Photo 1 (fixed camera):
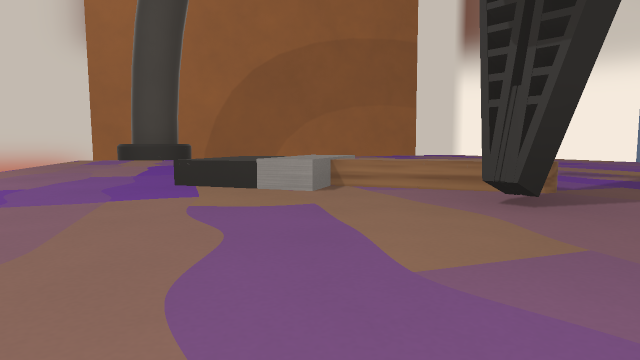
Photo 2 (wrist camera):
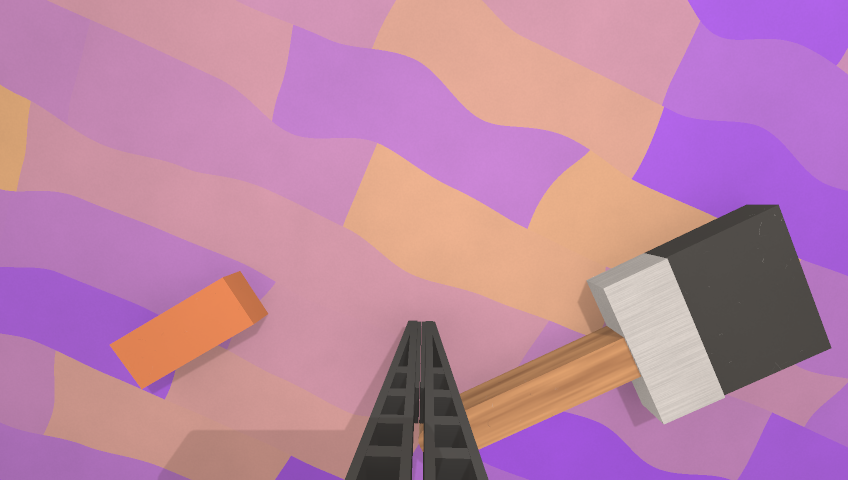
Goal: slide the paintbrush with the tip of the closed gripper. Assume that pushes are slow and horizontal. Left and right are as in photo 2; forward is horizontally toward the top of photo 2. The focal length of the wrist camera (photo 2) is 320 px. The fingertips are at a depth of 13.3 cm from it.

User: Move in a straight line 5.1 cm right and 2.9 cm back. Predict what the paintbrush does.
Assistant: It slides, and turns counterclockwise by about 20° (seen from above).

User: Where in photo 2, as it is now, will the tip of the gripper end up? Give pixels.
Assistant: (540, 402)
